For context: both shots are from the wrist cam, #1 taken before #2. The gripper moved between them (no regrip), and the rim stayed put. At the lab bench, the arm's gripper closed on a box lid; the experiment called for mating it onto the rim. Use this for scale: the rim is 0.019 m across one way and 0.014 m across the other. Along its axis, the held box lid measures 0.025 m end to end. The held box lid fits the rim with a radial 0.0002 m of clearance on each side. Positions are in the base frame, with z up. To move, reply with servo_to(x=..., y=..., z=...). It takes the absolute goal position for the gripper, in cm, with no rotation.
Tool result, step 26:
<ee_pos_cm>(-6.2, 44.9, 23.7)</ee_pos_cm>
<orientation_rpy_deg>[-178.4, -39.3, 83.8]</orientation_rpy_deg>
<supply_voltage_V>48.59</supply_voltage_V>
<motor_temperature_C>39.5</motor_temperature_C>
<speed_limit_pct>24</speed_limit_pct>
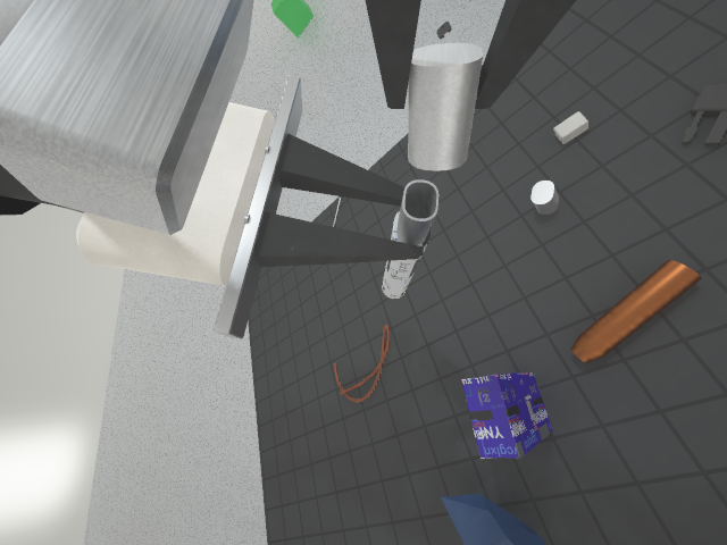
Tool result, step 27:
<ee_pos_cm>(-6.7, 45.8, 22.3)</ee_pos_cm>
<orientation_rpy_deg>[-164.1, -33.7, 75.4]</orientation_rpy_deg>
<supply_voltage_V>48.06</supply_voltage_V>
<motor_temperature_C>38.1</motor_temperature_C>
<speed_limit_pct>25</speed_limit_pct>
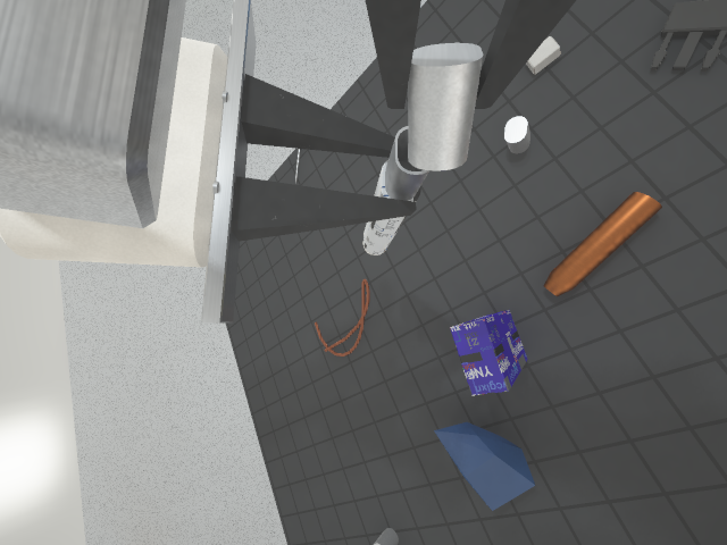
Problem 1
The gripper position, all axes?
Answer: (-6.7, 45.8, 22.3)
